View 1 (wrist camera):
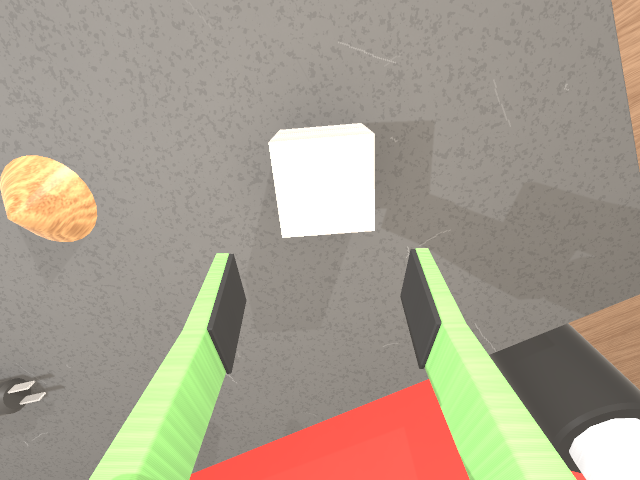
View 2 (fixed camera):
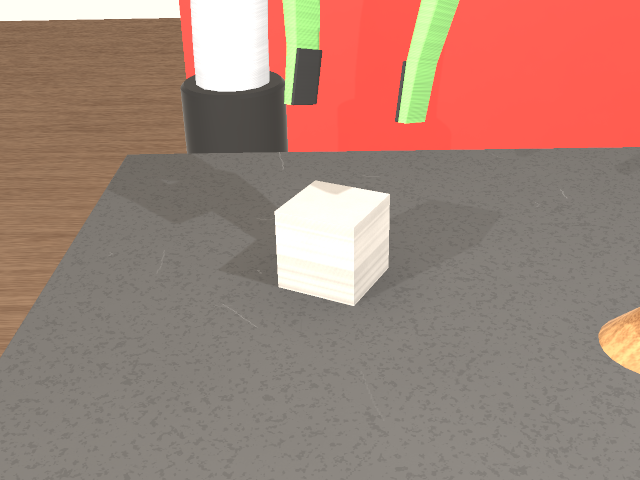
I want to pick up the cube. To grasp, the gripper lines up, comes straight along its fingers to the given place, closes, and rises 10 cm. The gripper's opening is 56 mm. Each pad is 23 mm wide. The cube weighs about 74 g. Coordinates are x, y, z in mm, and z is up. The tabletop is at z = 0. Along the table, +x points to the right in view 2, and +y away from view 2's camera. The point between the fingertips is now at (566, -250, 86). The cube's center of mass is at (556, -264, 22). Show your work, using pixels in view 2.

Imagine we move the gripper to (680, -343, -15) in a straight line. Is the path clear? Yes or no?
Path of the gripper's tip: (353, 112) to (613, 387)
Height above the table: 86 mm to -15 mm
After 131 mm, a finger hits the cone at (619, 323).
Answer: No
